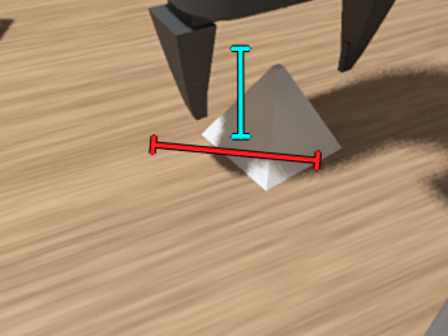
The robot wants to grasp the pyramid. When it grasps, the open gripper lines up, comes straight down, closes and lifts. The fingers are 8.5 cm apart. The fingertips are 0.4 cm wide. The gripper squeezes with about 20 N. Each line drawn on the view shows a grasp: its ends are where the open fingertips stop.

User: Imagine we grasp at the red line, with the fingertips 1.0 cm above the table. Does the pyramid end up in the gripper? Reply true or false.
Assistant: false
